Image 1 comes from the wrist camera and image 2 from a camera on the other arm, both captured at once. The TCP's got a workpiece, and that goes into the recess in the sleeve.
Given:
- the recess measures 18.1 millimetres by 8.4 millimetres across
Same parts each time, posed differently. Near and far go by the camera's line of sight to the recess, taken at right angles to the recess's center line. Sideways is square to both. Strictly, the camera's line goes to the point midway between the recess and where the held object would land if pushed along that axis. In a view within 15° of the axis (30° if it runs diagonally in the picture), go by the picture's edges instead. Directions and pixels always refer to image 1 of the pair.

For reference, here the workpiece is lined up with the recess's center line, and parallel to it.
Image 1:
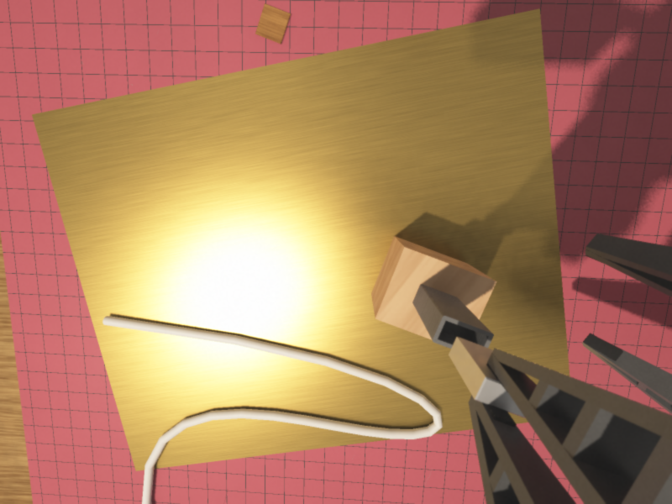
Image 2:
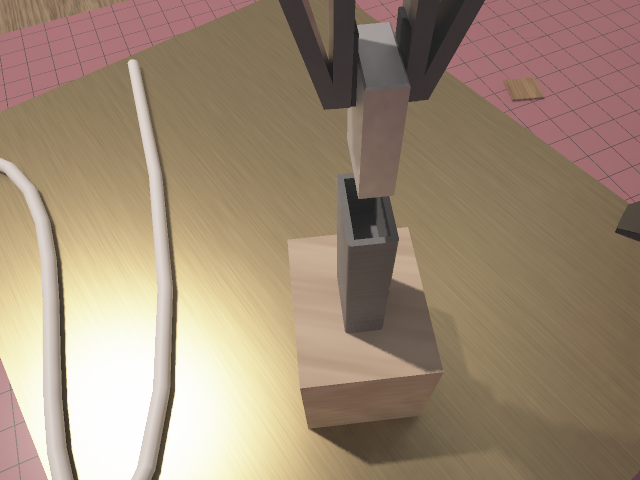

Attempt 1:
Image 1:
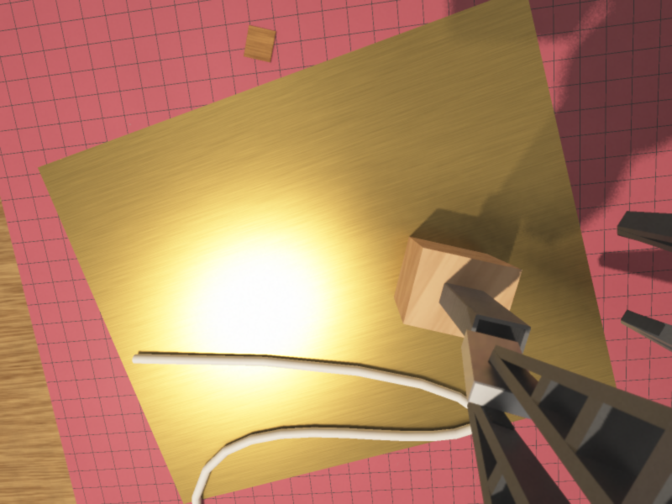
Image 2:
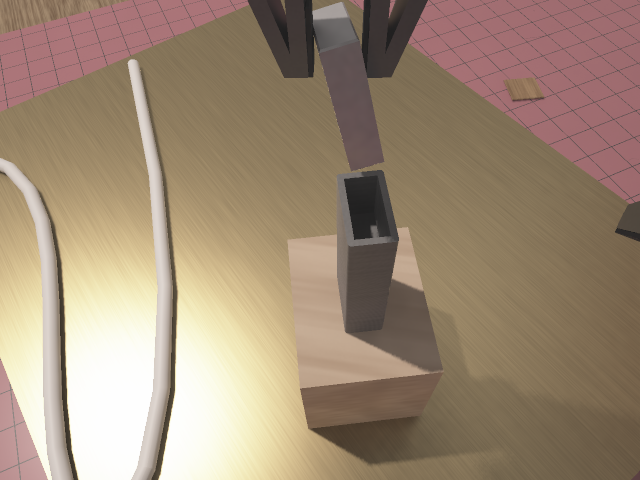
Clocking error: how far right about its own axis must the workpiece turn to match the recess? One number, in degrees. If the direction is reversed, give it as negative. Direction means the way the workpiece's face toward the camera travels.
+3
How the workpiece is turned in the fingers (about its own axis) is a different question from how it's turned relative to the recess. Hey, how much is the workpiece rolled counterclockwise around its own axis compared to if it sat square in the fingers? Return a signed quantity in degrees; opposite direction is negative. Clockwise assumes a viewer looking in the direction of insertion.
+10

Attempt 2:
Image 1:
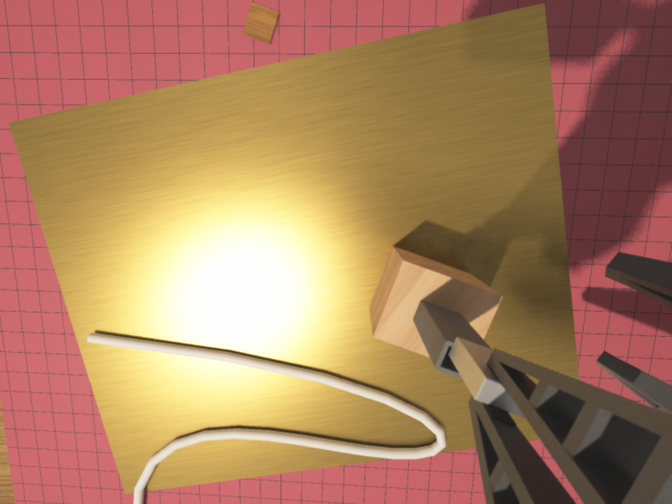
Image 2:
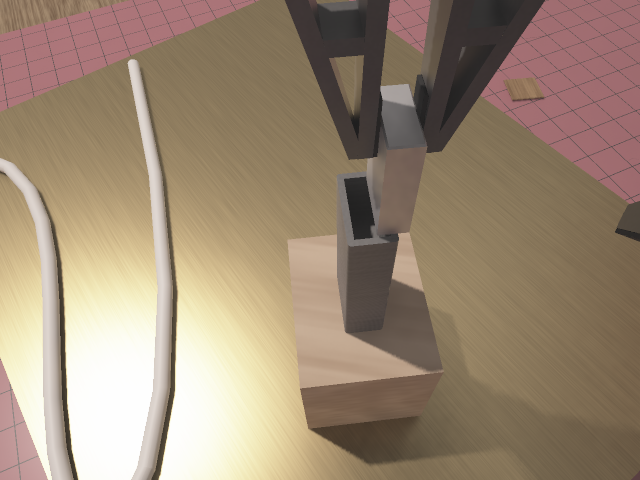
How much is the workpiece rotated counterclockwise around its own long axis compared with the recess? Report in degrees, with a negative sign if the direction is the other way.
-1
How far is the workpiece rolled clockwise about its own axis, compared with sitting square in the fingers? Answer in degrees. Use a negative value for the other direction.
0
